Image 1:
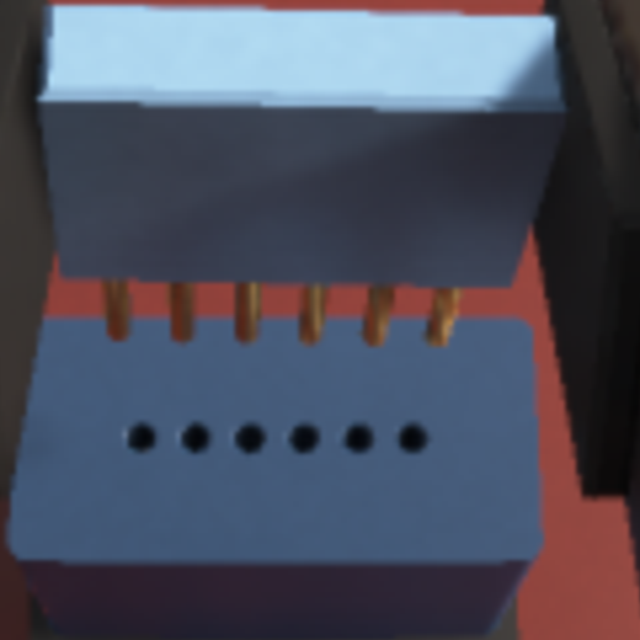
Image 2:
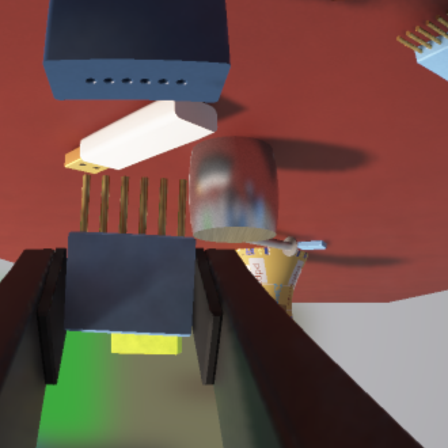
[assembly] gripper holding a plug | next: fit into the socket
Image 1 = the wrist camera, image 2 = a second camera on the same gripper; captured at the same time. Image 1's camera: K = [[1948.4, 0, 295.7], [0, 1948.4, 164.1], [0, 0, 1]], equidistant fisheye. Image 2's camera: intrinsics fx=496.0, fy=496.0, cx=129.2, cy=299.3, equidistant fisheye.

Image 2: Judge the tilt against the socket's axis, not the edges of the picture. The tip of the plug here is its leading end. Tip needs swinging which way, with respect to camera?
Away from the camera.
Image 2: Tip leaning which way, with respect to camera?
Toward the camera.
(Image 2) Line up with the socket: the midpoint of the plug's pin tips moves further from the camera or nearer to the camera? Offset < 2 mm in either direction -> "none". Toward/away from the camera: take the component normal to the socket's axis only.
none
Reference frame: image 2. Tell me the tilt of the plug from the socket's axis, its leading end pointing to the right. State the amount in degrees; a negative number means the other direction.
2
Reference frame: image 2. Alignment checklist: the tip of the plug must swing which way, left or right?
left
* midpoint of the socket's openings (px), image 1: [275, 437]
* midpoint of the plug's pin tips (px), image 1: [278, 333]
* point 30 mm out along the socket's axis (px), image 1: [281, 171]
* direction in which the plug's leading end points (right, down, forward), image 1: [-0.05, 0.50, 0.87]
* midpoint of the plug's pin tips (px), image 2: [135, 177]
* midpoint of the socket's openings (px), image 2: [136, 81]
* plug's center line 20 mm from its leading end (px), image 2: [127, 329]
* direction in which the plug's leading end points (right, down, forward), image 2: [0.05, -1.00, -0.03]
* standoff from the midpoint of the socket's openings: 14.5 mm
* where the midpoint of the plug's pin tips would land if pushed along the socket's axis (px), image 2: [136, 81]
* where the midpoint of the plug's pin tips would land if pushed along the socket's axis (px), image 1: [275, 438]
